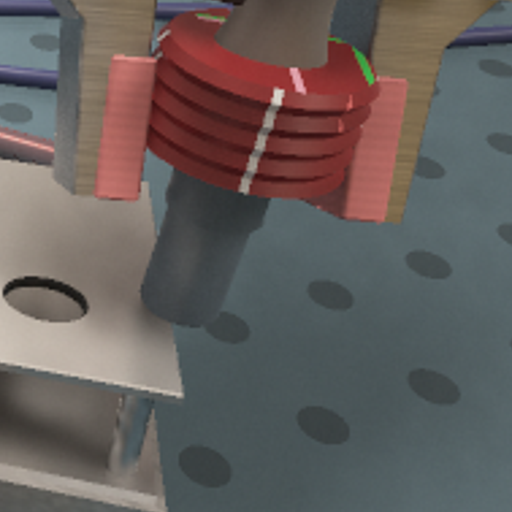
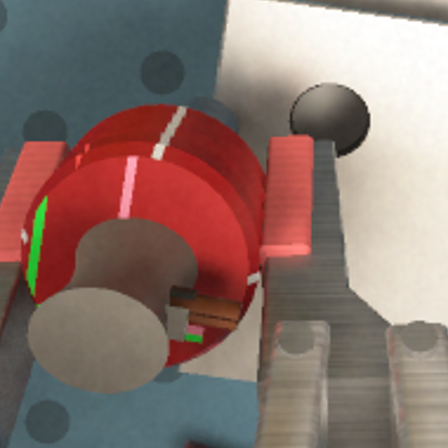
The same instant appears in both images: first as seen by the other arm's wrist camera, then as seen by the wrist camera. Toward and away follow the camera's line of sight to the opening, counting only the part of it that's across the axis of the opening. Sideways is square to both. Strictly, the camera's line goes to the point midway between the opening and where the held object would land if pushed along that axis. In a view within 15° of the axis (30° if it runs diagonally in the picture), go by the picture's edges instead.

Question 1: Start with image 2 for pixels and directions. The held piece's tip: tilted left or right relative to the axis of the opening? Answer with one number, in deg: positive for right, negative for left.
3.1
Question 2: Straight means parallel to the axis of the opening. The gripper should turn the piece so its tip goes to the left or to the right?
So the tip goes to the left.
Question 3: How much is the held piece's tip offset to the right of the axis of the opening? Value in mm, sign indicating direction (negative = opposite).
-22.7
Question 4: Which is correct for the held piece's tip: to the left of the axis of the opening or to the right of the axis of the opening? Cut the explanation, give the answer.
left
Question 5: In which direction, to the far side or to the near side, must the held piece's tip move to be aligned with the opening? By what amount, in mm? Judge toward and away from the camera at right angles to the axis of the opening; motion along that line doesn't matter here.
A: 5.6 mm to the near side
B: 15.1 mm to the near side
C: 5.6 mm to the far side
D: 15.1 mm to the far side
A
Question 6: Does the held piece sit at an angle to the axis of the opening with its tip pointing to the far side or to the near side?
far side
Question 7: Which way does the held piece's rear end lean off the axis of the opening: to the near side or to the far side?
near side
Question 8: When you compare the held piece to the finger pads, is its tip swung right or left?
right
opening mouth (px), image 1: (45, 298)
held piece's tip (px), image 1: (178, 303)
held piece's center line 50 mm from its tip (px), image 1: (270, 47)
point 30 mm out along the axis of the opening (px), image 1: (76, 145)
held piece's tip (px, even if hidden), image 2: (202, 131)
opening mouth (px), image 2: (329, 121)
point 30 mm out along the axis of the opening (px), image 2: (327, 204)
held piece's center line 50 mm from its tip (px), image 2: (136, 264)
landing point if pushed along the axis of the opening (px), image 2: (203, 129)
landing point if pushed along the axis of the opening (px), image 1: (177, 307)
